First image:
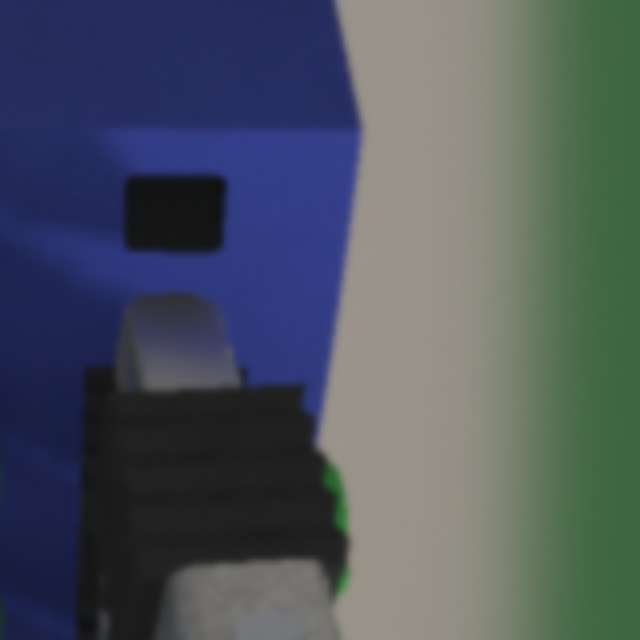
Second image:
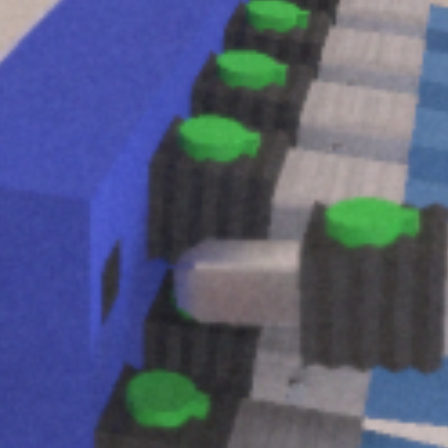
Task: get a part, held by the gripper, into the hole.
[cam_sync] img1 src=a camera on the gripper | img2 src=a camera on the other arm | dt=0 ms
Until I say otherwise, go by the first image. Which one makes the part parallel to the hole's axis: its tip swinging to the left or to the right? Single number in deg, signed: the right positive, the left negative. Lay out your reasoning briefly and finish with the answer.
Tip at (161, 315)
30 mm back along its center line: (220, 583)
If it were straight, that would be at (163, 585)
The difference has a component of 56.8 px to the right
At about 12.89 px/mm, that's 56.8 / 12.89 = 4.4 mm
Its back end leans asin(4.4 / 30) = 8° that way, so its tip points to the left
So: 8
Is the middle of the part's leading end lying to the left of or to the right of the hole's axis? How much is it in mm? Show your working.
Tip at (161, 315), hole at (174, 214)
Gap along the axis ≈ 8.1 mm
Pushed straight in, it lands at (159, 255)
Its miss has a component of 17.0 px to the left
Scale that way ≈ 10.81 px/mm
Offset = 17.0 / 10.81 = 1.6 mm
So: Left, 1.6 mm
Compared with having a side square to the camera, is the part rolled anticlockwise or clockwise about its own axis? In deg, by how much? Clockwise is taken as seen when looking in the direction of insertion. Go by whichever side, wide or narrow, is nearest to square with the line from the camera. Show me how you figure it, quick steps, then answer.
Across its tip, its midline runs from (131, 316) to (190, 314)
Square to the camera, that would run from (131, 322) to (190, 308)
So it's rolled about 16° clockwise
So: Clockwise, 16°
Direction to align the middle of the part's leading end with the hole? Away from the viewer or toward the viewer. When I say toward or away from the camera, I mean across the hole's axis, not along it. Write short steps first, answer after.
The first image: tip at (161, 315), hole at (174, 214)
The second image: tip at (179, 279), hole at (111, 280)
Let g be the gap along the axis, d the offset away from the first image's camera, and s the offset to the right in the first image
s ≈ -1.6 mm
In the first image it looks 8.9 mm out along the axis: 0.65 g + 0.76 d + 0.01 s = 8.9
In the second image it looks 8.9 mm out along the axis: 0.98 g + 0.17 d - 0.13 s = 8.9
Solving: g = 8.0 mm, d = 4.9 mm
So: Toward
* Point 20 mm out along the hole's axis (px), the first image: (180, 372)
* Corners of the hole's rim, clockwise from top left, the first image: (124, 174), (228, 174), (222, 253), (123, 252)
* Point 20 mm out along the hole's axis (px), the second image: (263, 305)
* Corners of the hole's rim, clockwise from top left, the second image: (121, 232), (119, 292), (101, 329), (101, 267)
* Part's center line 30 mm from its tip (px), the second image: (407, 286)
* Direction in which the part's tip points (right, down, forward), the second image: [-0.98, -0.05, 0.18]
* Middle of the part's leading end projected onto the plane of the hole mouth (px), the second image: (120, 270)
